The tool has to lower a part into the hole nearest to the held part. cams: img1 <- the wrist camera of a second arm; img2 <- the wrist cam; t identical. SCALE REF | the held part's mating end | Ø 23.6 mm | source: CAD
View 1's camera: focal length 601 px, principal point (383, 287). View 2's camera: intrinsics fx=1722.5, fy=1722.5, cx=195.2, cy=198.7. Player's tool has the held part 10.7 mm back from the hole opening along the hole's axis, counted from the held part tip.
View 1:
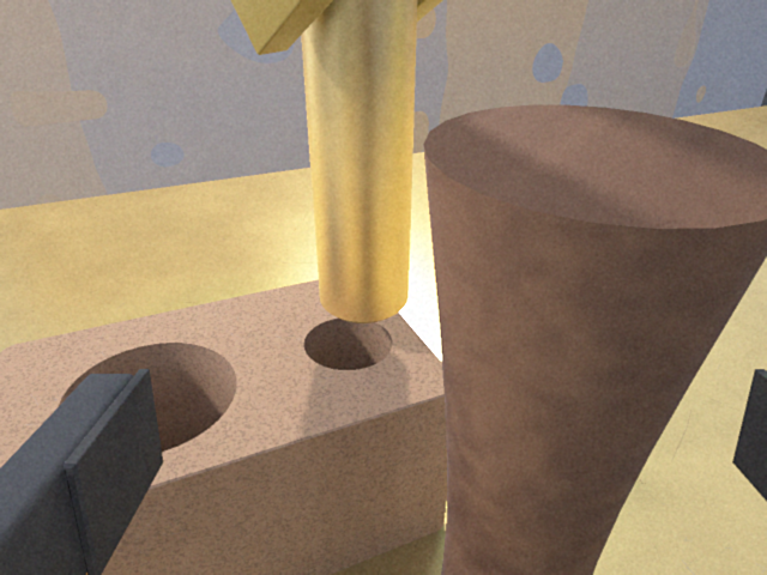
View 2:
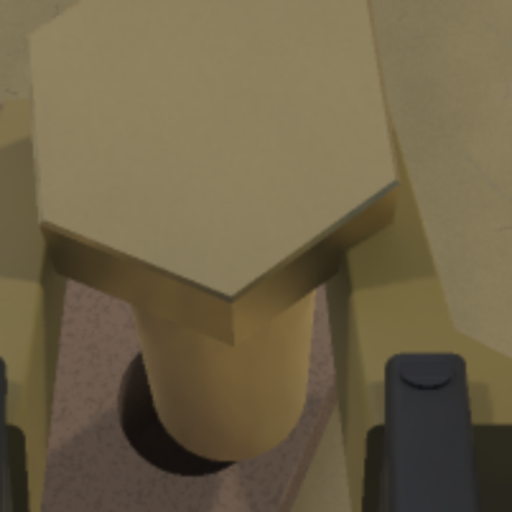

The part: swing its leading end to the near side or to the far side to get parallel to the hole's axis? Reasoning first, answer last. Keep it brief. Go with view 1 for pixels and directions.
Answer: If it were straight, the part would be seen about 57° from end-on
It's seen about 55° from end-on
Its top leans 57 - 55 = 2° to the near side, so its leading end points to the far side
Answer: near side

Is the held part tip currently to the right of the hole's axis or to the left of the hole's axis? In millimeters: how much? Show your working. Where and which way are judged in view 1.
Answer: Leading end at (364, 301), hole at (348, 342)
Gap along the axis ≈ 10.7 mm
Pushed straight in, it lands at (364, 333)
Its miss has a component of 16.3 px right
Scale that way ≈ 3.66 px/mm
Offset = 16.3 / 3.66 = 4.5 mm
Answer: right, 4.5 mm

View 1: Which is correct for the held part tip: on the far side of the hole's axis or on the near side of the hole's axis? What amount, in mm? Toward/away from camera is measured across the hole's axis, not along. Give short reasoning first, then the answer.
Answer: View 1: leading end at (364, 301), hole at (348, 342)
View 2: leading end at (229, 388), hole at (192, 402)
Let g be the gap along the axis, d the offset away from view 1's camera, and s the offset to the right in view 1
s ≈ 4.5 mm
In view 1 it looks 10.7 mm out along the axis: 0.8 g + 0.6 d - 0.01 s = 10.7
In view 2 it looks 5.8 mm across the axis (right is positive): 0.73 d + 0.69 s = 5.8
Solving: g = 10.7 mm, d = 3.7 mm
Answer: far side, 3.7 mm

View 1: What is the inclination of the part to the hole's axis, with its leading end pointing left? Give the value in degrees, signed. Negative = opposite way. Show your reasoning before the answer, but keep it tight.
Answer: Leading end at (364, 301)
50 mm back along its center line: (360, 116)
If it were straight, that would be at (364, 113)
The difference has a component of 3.5 px left
At about 4.5 px/mm, that's 3.5 / 4.5 = 0.8 mm
Its top leans asin(0.8 / 50) = 1° that way, so its leading end points right
Answer: -1
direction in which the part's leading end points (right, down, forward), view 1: [0.00, 0.83, 0.56]
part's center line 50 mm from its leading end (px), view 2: (222, 287)
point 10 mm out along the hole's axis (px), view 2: (192, 385)
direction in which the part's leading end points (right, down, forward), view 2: [0.04, 0.36, 0.93]
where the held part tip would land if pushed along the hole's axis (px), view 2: (228, 406)
